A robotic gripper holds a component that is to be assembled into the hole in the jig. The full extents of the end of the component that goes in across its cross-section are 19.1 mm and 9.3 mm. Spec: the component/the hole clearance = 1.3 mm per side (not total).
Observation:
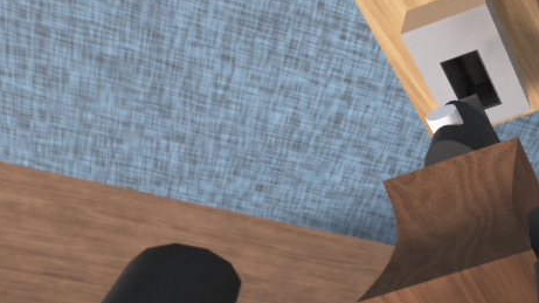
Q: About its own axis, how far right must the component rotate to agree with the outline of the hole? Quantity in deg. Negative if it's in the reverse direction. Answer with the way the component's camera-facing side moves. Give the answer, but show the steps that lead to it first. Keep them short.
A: Across its tip, its midline runs from [466, 113] to [483, 107]
Matched to the hole, that would run from [466, 113] to [483, 107]
So it's rolled about 0°
Answer: 0
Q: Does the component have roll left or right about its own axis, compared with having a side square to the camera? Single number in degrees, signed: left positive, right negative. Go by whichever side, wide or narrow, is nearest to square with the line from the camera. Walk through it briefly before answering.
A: Across its tip, its midline runs from [466, 113] to [483, 107]
Square to the camera, that would run from [466, 110] to [484, 110]
So it's rolled about 21° left
Answer: 21
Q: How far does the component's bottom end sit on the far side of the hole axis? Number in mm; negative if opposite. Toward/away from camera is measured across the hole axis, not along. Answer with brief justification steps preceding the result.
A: Tip at [475, 110], hole at [471, 83]
Gap along the axis ≈ 22.6 mm
Pushed straight in, it lands at [474, 69]
Its miss has a component of 14.4 px closer to the camera
Scale that way ≈ 2.56 px/mm
Offset = 14.4 / 2.56 = 5.6 mm
Answer: -5.6
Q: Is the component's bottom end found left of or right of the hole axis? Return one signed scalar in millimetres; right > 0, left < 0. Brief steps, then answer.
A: Tip at [475, 110], hole at [471, 83]
Gap along the axis ≈ 22.6 mm
Pushed straight in, it lands at [474, 69]
Its miss has a component of 2.8 px right
Scale that way ≈ 3.02 px/mm
Offset = 2.8 / 3.02 = 0.9 mm
Answer: 0.9
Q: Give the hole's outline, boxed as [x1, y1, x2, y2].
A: [442, 51, 499, 114]
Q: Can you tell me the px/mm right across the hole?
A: 3.0
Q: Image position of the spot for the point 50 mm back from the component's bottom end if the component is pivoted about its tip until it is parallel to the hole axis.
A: [478, 262]
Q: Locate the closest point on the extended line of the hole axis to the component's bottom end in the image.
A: [472, 126]
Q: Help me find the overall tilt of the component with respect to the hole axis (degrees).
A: 0°
